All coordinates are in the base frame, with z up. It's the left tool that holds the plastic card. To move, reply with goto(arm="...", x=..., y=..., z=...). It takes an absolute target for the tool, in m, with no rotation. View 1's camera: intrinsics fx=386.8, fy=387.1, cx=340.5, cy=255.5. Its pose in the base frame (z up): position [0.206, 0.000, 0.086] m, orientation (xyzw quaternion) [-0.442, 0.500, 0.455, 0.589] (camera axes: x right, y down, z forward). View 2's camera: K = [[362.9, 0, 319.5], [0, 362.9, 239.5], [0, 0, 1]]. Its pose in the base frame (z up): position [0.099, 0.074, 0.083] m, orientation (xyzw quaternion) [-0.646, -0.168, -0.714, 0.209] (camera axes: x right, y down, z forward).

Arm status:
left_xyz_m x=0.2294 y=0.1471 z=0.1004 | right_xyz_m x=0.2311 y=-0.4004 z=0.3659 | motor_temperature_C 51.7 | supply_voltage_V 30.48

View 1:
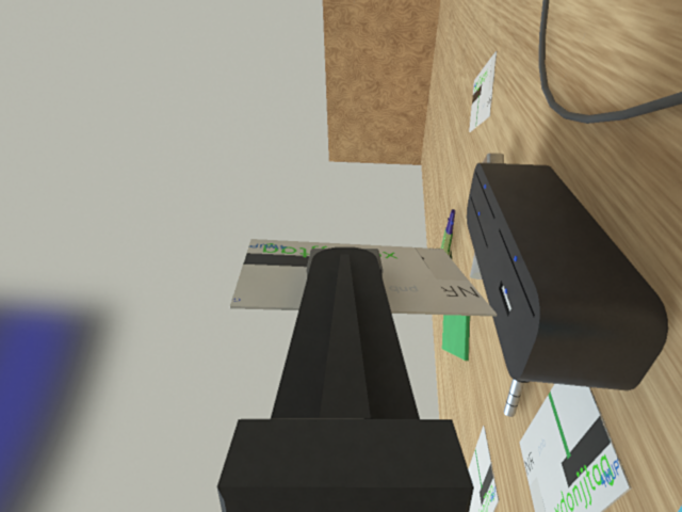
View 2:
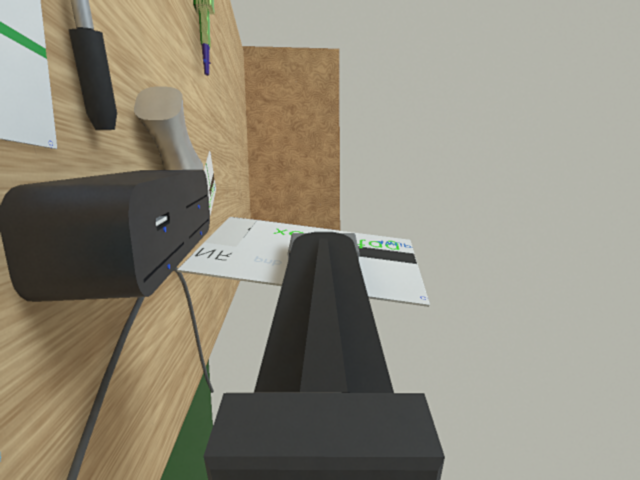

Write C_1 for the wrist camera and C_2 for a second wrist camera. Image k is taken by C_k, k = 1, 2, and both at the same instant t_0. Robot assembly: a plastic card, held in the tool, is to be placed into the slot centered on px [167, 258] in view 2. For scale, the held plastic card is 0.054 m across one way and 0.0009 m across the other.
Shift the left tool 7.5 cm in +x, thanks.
goto(arm="left", x=0.3044, y=0.1471, z=0.1004)
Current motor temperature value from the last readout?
51.7 C
